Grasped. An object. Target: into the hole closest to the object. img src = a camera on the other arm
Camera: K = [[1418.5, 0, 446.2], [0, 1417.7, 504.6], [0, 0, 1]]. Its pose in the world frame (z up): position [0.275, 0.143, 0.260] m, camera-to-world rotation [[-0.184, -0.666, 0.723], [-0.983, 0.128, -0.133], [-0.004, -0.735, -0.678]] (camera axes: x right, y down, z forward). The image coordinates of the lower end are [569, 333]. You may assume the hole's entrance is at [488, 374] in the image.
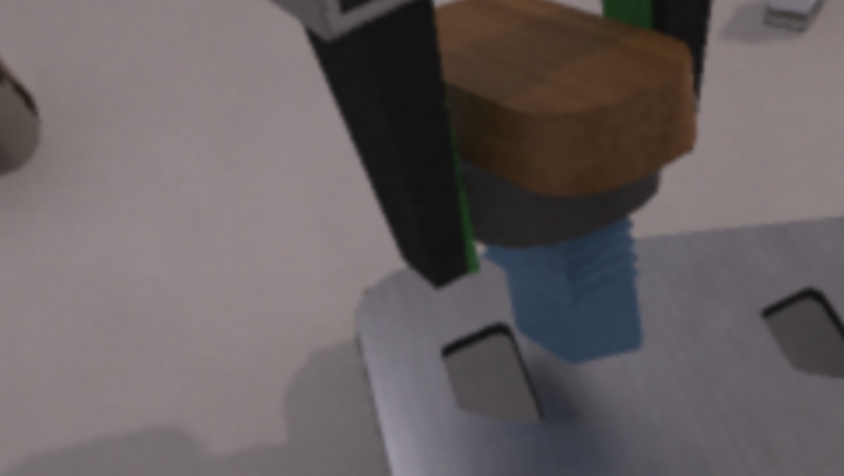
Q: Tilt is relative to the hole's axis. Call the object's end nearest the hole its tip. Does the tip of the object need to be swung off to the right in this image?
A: No.
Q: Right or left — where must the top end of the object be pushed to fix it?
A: It must be pushed to the right.
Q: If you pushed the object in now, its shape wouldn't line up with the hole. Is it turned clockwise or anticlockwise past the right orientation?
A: It's turned anticlockwise past it.
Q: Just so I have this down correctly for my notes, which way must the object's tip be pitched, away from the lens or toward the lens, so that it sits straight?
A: Away
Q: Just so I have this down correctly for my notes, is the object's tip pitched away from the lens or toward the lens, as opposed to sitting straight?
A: Toward
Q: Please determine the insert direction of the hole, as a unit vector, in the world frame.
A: [0.00, 0.00, -1.00]
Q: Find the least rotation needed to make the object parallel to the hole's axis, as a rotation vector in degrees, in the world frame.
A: [10, -7, 0]
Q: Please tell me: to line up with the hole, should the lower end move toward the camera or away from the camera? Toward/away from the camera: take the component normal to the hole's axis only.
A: toward
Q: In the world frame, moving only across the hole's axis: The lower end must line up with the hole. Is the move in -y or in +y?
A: +y
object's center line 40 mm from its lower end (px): [529, 89]
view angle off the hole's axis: 53 degrees
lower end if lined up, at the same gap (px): [488, 341]
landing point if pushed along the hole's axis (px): [567, 366]
